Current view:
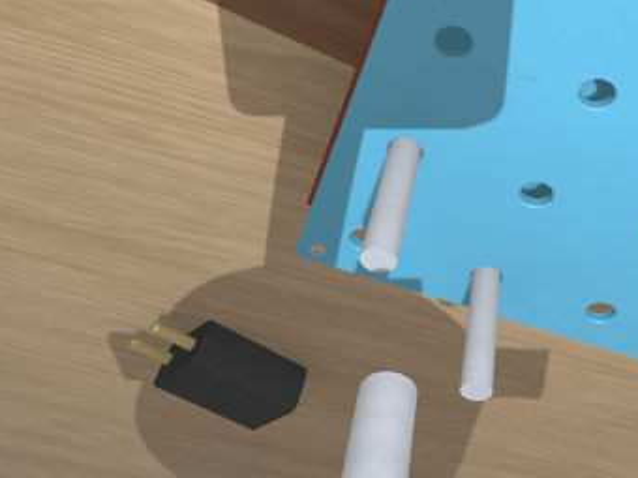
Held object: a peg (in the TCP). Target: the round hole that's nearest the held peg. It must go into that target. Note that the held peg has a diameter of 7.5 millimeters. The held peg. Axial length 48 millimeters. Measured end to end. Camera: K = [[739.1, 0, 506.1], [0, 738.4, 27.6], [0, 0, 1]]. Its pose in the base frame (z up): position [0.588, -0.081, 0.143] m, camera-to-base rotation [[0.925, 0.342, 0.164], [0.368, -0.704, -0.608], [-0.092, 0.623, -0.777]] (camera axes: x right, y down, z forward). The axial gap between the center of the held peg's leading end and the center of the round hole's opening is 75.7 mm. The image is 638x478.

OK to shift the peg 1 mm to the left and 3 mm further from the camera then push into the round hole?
Not yet. That move goes the wrong way. Swing the peg's back end 9° further from the camera, pivoting on its tip. Move the peg 1 mm to the left and 3 mm nearer to the camera. Then slide it straight in.
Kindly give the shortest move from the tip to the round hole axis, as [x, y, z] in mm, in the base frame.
[-1.1, 2.9, -0.3]
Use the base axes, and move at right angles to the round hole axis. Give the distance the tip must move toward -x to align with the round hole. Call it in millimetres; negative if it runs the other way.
1
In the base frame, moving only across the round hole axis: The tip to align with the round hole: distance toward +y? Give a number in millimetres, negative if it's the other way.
3
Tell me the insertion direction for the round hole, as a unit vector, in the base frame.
[0.00, -0.11, -0.99]
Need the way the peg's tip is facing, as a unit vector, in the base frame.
[0.00, -0.27, -0.96]
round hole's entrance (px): (453, 43)
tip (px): (388, 392)
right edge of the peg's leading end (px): (416, 396)
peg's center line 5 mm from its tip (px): (382, 427)
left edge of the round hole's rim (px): (434, 39)
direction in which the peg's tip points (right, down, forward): [-0.01, -0.41, 0.91]
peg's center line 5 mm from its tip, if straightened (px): (380, 431)
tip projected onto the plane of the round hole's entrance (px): (453, 55)
